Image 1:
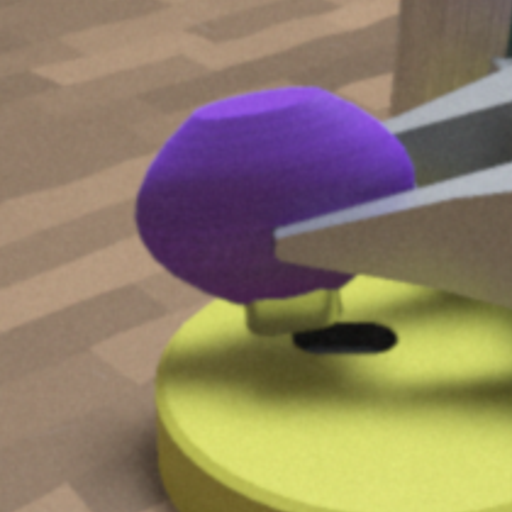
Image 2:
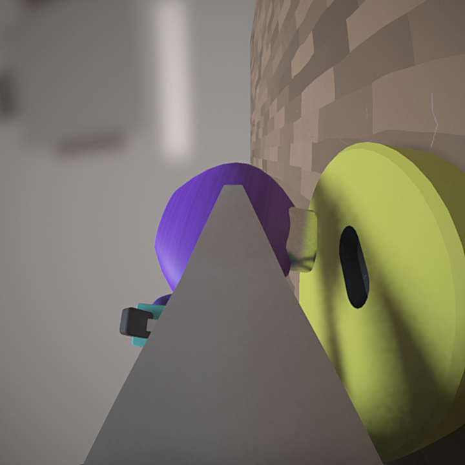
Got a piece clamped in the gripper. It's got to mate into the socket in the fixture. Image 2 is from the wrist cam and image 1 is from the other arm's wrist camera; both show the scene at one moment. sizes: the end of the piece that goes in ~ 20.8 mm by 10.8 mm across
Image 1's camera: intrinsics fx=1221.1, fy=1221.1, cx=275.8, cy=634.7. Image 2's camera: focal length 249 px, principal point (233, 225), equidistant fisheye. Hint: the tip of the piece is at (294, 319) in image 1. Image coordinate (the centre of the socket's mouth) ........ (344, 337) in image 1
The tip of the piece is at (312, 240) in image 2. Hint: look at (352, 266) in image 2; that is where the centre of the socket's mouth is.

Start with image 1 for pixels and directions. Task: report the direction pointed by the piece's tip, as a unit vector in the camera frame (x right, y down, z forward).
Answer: [0.16, 0.69, 0.71]
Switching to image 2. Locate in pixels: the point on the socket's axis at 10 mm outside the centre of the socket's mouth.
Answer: (319, 267)
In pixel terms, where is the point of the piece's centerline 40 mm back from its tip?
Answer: (185, 220)
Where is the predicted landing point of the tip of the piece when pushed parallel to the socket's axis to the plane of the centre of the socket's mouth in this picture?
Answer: (336, 240)
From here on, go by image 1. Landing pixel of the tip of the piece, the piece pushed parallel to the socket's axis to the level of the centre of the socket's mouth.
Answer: (293, 353)
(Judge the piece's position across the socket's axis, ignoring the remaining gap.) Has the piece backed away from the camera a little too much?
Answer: No
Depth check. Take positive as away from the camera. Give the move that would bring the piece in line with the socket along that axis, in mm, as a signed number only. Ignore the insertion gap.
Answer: +7
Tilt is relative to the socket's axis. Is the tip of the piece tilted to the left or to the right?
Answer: The tip is tilted to the right.
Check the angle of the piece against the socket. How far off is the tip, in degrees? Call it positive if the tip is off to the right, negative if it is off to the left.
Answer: +11°
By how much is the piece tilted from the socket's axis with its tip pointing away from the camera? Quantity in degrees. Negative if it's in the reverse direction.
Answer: +1
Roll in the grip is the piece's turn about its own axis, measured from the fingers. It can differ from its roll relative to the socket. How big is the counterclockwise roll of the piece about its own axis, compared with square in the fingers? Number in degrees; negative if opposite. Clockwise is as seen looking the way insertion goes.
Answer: -9
